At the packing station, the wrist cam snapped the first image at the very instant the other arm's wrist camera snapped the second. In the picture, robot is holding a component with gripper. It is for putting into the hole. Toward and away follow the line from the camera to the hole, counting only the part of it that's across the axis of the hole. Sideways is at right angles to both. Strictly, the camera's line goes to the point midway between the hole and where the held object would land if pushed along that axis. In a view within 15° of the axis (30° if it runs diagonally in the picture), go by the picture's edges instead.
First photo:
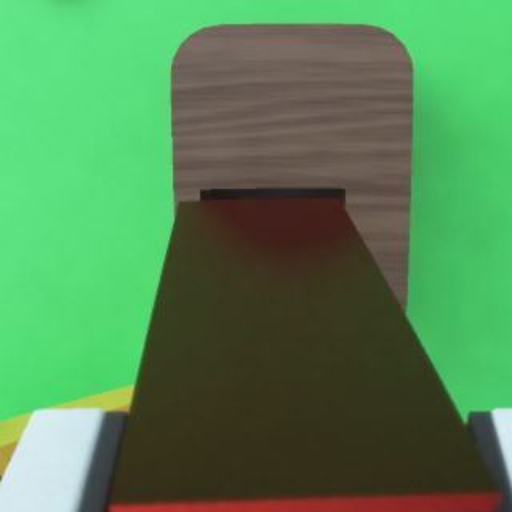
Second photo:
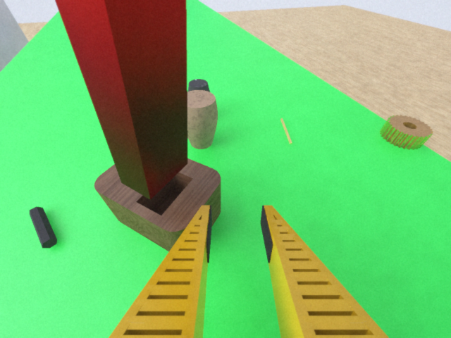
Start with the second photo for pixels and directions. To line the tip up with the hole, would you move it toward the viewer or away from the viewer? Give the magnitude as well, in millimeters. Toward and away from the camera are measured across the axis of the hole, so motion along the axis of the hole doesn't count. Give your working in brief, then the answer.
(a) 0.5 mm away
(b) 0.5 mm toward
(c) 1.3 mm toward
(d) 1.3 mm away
Tip at [157, 174], hole at [165, 189]
Gap along the axis ≈ 17.2 mm
Pushed straight in, it lands at [163, 192]
Its miss has a component of 1.6 px toward the viewer
Scale that way ≈ 1.21 px/mm
Offset = 1.6 / 1.21 = 1.3 mm
Answer: d
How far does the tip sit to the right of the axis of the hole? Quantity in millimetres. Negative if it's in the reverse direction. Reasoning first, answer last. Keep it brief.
Tip at [157, 174], hole at [165, 189]
Gap along the axis ≈ 17.2 mm
Pushed straight in, it lands at [163, 192]
Its miss has a component of 3.1 px to the left
Scale that way ≈ 1.65 px/mm
Offset = 3.1 / 1.65 = 1.9 mm
Answer: -1.9
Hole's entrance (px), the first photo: [273, 231]
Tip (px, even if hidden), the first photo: [259, 243]
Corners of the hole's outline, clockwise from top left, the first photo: [199, 189], [345, 188], [344, 274], [202, 275]
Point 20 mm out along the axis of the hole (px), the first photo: [270, 246]
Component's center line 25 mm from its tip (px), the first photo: [264, 278]
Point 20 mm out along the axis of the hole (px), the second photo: [158, 168]
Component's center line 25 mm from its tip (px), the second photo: [151, 139]
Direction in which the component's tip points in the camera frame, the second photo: [-0.12, 0.70, 0.71]
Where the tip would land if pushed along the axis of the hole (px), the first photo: [262, 231]
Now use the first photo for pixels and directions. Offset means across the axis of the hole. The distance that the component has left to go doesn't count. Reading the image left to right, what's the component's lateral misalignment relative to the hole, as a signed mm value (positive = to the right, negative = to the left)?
-2.3 mm
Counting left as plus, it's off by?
2.3 mm
